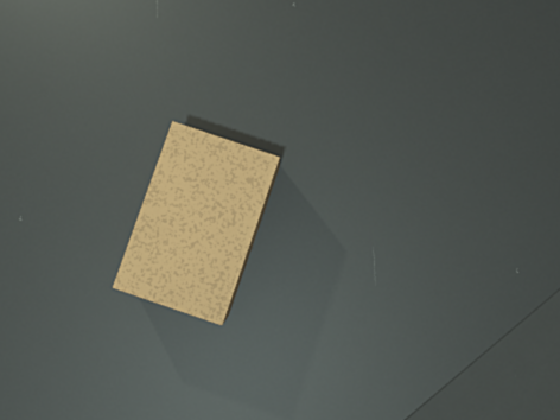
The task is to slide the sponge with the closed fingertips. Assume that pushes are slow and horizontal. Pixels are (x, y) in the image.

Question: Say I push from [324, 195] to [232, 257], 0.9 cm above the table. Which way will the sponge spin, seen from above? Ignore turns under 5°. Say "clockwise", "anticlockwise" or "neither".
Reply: clockwise
